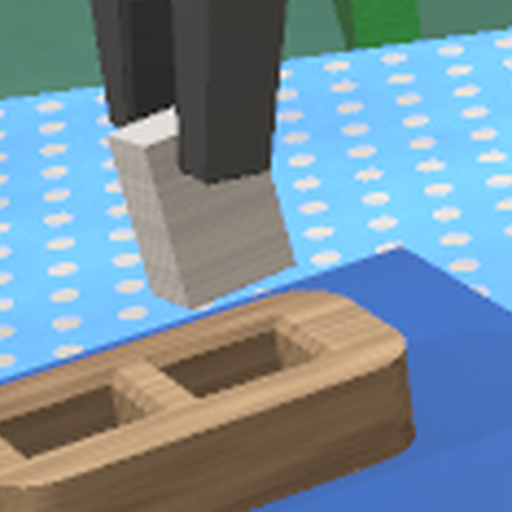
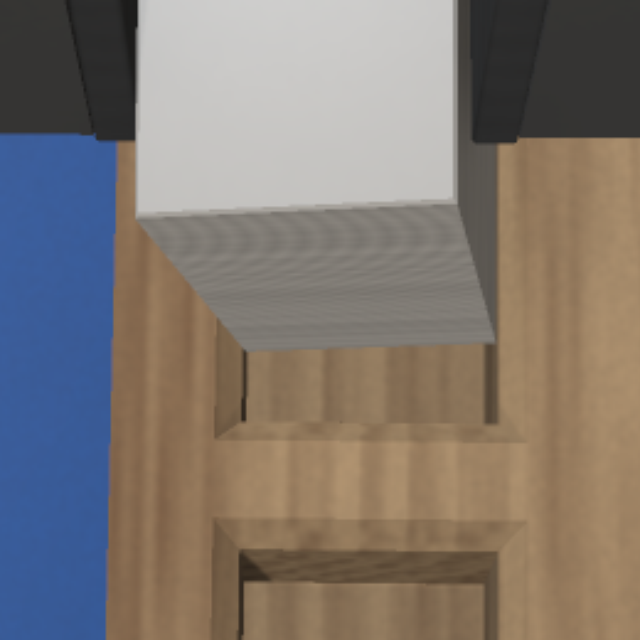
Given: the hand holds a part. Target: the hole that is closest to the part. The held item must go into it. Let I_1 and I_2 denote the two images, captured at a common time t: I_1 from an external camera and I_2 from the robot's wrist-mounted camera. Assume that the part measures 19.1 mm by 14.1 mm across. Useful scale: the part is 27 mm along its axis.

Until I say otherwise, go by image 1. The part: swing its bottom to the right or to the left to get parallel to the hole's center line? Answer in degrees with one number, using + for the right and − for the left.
-8
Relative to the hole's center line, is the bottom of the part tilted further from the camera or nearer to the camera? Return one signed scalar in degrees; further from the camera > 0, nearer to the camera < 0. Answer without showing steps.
-6
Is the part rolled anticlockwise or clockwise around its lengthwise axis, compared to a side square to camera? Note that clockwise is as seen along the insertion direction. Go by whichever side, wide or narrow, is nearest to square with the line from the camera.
anticlockwise
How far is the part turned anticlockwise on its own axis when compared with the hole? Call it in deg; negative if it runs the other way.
0
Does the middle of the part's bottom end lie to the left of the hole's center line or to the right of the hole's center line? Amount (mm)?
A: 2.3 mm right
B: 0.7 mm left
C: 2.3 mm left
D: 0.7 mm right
B
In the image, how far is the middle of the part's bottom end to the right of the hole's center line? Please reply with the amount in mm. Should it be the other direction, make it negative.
-0.7
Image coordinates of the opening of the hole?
(238, 355)
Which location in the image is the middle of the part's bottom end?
(224, 280)
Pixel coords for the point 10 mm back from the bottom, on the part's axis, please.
(207, 221)
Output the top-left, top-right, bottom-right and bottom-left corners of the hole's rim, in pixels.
(155, 358), (272, 318), (321, 352), (201, 393)
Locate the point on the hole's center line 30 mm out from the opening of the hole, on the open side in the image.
(215, 178)
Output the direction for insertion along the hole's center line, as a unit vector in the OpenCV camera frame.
[0.11, 0.96, 0.27]
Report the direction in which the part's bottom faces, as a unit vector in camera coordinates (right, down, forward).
[0.25, 0.95, 0.17]
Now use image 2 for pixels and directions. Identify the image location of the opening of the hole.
(372, 251)
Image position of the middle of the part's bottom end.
(370, 179)
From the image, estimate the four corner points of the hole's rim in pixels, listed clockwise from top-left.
(245, 89), (501, 90), (501, 417), (240, 414)
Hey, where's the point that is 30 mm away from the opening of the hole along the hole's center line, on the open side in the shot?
(394, 31)
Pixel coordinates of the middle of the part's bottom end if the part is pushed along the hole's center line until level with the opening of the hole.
(363, 258)
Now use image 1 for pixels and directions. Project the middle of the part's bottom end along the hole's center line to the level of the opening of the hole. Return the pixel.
(233, 355)
